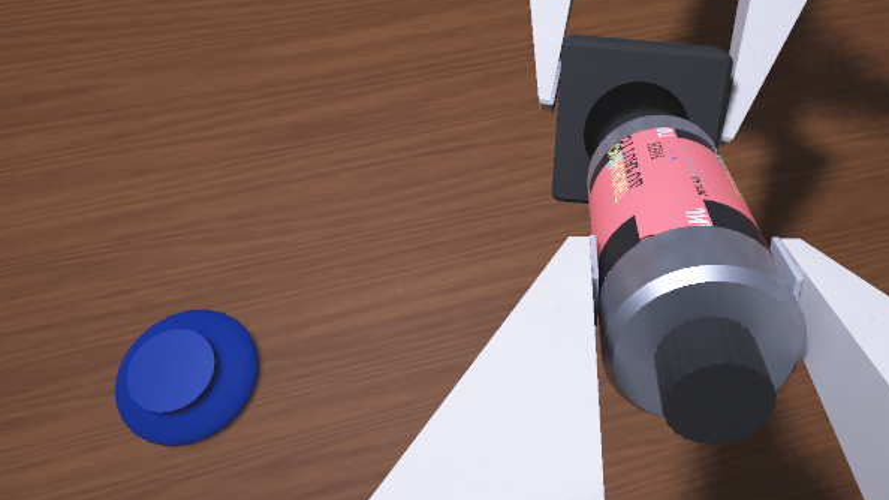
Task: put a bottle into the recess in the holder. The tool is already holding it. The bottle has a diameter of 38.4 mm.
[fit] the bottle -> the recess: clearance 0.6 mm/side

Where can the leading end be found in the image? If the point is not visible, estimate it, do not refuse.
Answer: (653,175)
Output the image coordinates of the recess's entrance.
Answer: (637,135)
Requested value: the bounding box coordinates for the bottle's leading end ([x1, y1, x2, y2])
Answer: [594, 119, 713, 226]
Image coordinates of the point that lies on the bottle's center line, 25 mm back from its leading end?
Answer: (666,218)
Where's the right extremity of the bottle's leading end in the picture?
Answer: (712,175)
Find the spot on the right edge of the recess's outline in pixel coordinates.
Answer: (690,135)
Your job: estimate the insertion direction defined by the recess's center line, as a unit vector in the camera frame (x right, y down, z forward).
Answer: [0.01, -0.39, 0.92]
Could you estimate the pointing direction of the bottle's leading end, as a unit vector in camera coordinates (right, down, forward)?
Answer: [-0.02, -0.52, 0.86]
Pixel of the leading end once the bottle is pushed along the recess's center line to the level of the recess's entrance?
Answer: (637,129)
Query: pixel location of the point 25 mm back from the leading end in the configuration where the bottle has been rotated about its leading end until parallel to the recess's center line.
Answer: (664,206)
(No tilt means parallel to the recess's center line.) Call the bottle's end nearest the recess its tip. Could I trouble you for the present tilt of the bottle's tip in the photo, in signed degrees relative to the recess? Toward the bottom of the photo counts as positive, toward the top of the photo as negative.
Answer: -8°
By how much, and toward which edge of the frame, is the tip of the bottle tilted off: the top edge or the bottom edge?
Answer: 8° toward the top edge
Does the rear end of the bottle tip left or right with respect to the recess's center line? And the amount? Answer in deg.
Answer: 2° right
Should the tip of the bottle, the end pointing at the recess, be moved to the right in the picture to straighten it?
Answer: Yes
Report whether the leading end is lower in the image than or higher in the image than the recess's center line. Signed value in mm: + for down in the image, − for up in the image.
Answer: -2
